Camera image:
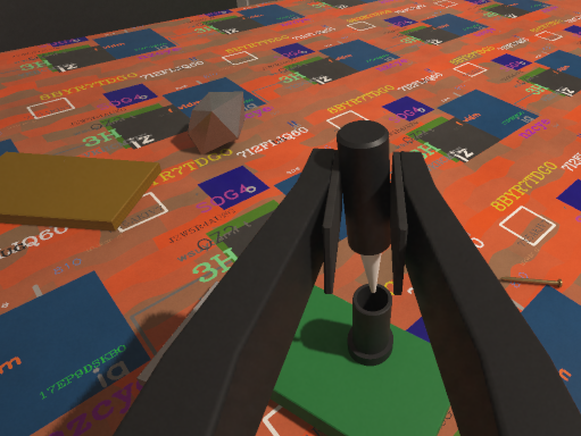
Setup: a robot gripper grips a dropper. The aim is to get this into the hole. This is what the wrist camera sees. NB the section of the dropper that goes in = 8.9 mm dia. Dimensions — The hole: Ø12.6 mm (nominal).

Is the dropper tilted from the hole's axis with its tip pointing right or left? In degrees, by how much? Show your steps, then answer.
Tip at (373, 291)
50 mm back along its center line: (366, 185)
If it were straight, that would be at (378, 185)
The difference has a component of 12.6 px left
At about 3.27 px/mm, that's 12.6 / 3.27 = 3.9 mm
Its back end leans asin(3.9 / 50) = 4° that way, so its tip points right
Answer: Right, 4°
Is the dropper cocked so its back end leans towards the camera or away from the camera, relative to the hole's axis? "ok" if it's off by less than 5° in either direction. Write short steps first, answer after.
If it were straight, the dropper would be seen about 39° from end-on
It's seen about 39° from end-on
Its back end leans 39 - 39 = 0°
Answer: ok
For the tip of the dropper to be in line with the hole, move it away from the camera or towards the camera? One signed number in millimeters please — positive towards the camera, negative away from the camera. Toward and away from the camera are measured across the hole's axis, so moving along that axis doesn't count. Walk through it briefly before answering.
Tip at (373, 291), hole at (372, 298)
Gap along the axis ≈ 10.3 mm
Pushed straight in, it lands at (372, 308)
Its miss has a component of 10.1 px towards the camera
Scale that way ≈ 2.1 px/mm
Offset = 10.1 / 2.1 = 4.8 mm
Answer: -4.8
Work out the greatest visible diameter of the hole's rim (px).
32 px
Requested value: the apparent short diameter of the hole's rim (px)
26 px
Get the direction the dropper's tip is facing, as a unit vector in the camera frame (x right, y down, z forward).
[0.02, 0.80, 0.60]
